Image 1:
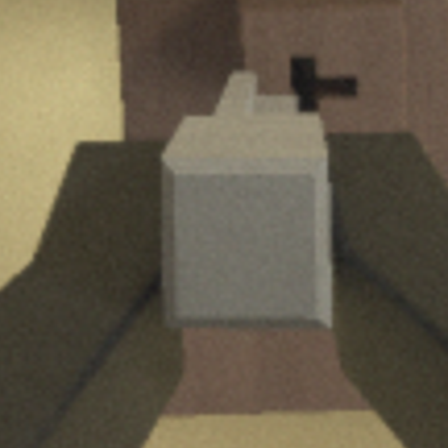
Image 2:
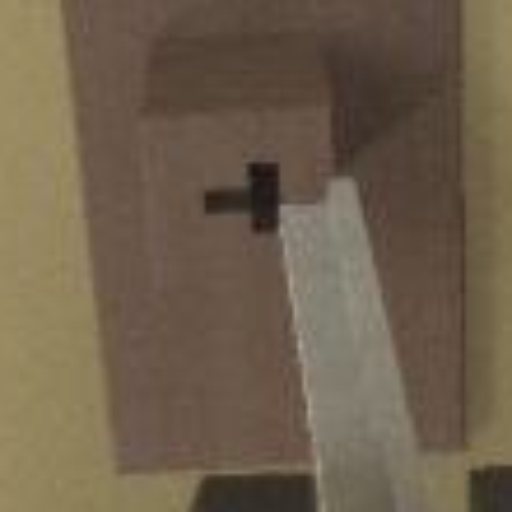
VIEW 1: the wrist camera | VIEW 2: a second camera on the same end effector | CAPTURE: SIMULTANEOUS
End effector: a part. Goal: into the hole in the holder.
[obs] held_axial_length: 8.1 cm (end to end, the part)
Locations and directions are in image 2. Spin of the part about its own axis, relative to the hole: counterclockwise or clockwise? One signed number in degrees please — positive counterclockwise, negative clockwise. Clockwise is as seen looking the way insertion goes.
-1

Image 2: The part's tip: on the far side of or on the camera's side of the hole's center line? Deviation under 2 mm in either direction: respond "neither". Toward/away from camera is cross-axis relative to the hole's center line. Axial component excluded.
neither

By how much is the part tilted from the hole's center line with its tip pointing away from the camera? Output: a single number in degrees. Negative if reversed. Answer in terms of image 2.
-10

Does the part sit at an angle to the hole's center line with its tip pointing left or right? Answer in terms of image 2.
left

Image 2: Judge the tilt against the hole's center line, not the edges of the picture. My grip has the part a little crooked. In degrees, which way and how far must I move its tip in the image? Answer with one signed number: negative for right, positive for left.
-2°
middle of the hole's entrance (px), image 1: (324, 88)
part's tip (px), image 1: (264, 104)
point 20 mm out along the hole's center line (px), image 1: (337, 133)
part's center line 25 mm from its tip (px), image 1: (260, 131)
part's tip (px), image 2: (316, 210)
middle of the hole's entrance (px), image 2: (242, 200)
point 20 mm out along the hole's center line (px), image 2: (244, 277)
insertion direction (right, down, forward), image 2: [-0.05, -0.36, 0.93]
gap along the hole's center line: 5 mm
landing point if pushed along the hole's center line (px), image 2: (314, 191)
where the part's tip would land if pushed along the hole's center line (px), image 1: (262, 93)
